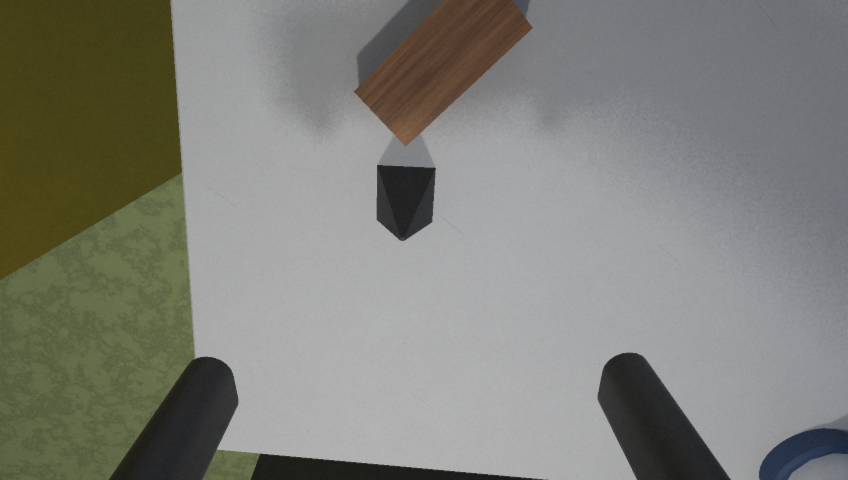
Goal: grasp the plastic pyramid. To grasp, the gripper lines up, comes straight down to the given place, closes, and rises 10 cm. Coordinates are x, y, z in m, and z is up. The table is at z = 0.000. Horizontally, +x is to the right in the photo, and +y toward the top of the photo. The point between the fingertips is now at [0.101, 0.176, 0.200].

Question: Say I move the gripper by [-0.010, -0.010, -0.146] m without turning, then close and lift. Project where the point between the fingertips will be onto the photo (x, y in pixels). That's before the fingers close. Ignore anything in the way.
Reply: [401, 225]

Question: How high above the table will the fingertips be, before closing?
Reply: 0.054 m

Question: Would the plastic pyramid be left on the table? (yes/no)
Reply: no

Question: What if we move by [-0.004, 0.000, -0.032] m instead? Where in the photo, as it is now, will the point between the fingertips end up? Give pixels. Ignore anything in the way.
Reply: [408, 322]
